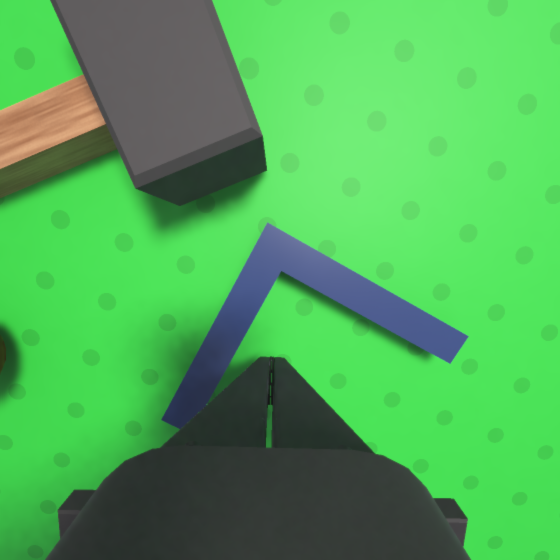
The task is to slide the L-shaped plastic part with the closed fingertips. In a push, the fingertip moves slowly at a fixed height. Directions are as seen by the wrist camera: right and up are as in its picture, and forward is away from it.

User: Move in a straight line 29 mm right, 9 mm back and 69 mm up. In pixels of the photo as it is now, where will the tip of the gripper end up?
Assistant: (326, 238)

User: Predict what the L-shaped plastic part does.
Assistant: It slides along with almost no turn.

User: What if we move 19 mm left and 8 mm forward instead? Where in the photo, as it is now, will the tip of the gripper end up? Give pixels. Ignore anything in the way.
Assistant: (239, 358)
